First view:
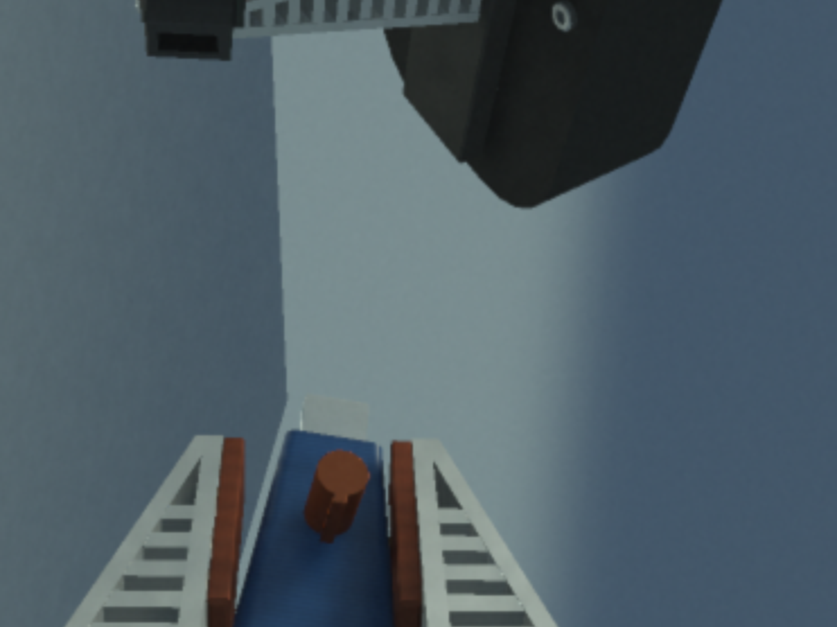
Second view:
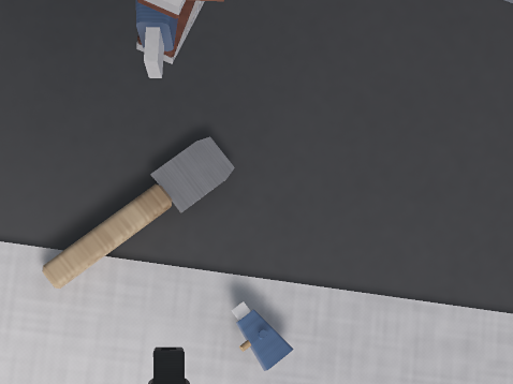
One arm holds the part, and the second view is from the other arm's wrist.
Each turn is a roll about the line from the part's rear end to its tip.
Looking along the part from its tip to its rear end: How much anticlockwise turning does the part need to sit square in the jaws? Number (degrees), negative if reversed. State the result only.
-9

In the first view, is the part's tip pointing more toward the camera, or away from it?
Away
